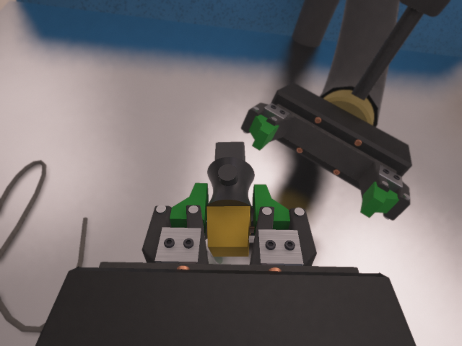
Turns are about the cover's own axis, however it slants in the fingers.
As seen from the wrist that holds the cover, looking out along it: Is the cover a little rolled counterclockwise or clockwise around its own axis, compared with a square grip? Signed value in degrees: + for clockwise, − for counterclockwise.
-5
